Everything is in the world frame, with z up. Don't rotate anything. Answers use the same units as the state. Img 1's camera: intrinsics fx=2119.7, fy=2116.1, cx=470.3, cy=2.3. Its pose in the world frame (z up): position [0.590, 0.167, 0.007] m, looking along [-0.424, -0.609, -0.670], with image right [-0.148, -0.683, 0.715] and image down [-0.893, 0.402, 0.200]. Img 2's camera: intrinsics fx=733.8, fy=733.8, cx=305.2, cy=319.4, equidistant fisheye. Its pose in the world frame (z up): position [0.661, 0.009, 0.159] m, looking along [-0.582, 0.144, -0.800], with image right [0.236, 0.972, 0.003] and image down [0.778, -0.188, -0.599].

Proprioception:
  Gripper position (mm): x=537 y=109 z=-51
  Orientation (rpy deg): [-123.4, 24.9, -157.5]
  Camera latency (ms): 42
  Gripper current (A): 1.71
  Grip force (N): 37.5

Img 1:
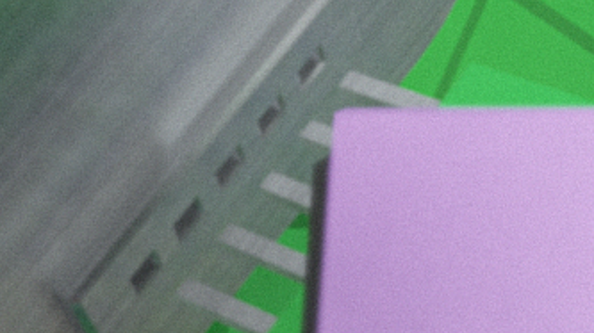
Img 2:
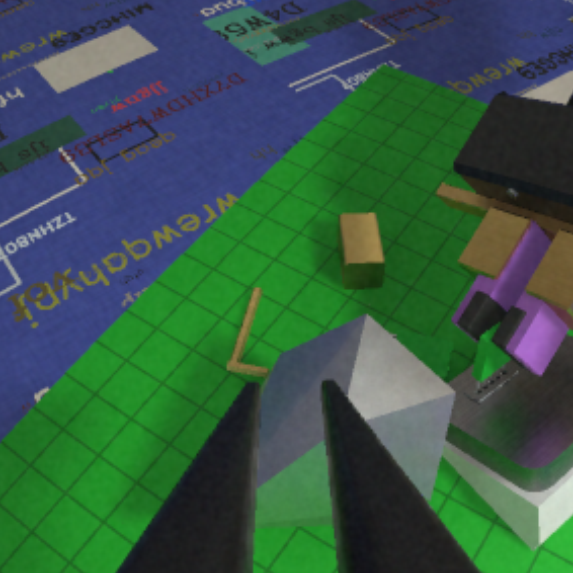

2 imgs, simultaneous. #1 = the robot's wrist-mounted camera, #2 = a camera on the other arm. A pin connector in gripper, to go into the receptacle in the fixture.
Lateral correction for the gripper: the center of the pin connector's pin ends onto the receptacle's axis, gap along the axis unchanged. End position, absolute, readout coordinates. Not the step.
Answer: x=537 y=109 z=-51
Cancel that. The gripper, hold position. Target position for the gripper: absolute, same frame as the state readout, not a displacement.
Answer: x=537 y=109 z=-51
